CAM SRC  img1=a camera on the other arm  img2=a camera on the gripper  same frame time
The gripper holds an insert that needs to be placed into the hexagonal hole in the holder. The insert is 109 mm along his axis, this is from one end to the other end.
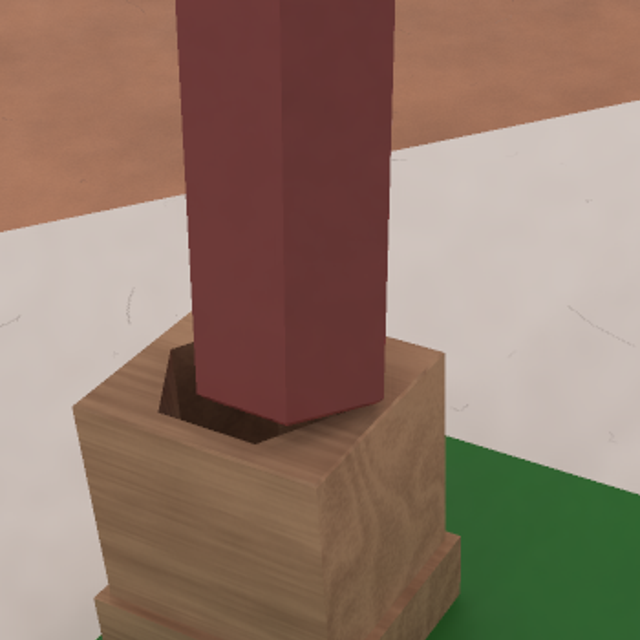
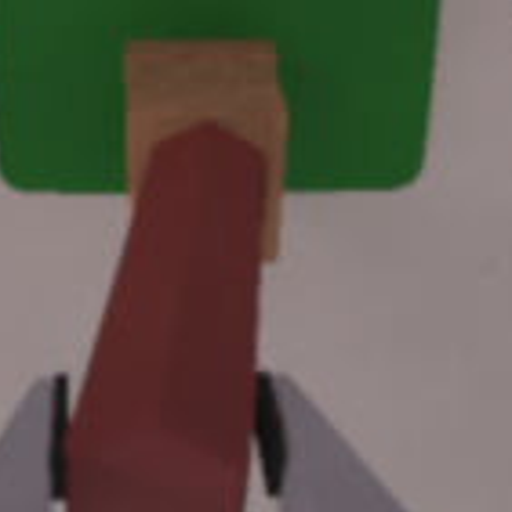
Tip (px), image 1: (294,378)
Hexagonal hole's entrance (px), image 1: (262,377)
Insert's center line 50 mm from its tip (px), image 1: (290,37)
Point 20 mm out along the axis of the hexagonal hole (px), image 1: (250,260)
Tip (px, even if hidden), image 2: (207,174)
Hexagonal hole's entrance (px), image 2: (206,192)
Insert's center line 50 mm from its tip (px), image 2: (190,286)
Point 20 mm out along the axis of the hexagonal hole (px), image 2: (210,232)
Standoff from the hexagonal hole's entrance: 2 mm
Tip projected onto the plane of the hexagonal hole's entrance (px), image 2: (207,171)
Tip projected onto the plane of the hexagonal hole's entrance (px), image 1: (294,386)
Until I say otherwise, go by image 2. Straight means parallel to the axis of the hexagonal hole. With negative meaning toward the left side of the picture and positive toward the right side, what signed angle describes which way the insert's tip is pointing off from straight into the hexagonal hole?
+6°
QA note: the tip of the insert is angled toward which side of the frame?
Right
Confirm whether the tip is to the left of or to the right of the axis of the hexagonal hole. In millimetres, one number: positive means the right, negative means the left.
1
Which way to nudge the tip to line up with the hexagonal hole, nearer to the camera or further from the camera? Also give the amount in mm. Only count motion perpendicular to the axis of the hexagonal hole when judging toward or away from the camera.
Further, 6 mm
